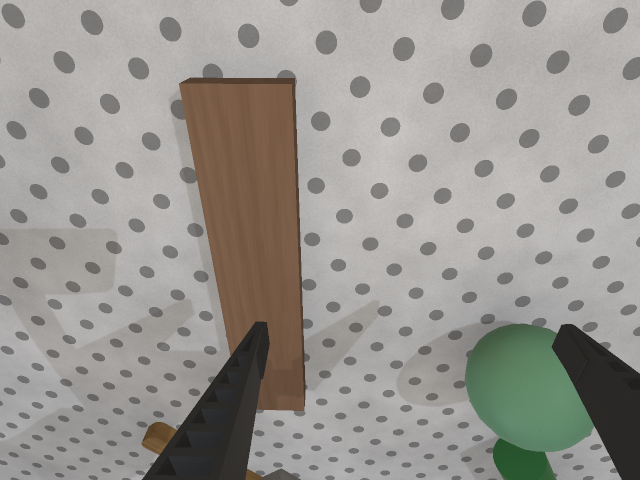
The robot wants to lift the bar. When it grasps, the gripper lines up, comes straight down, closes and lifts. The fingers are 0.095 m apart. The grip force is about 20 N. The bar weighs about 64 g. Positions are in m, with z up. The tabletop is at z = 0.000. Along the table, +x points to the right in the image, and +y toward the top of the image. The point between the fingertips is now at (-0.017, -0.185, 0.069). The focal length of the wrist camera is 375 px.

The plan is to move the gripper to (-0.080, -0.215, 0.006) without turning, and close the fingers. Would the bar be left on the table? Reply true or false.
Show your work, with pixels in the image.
Open fingertips: (171, 281) and (352, 282)
Their height above the table: 0.006 m
Way in: clear.
The fingers overlap it by 0.007 m from their tips.
Width at the pads: 0.041 m
Once gripped, the pads press on it head-on.
Weight: about 64 g
Center of mass: (261, 284), 0.001 m horizontally from the middle of where it's gripped
The pads can hold that.
Answer: false

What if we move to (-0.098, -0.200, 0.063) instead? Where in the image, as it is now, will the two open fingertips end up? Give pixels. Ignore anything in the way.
(61, 344) and (311, 347)

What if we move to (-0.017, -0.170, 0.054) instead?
(271, 271) and (549, 272)

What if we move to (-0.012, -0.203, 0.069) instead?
(283, 368) and (551, 372)

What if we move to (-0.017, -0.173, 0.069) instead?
(265, 306) and (568, 308)
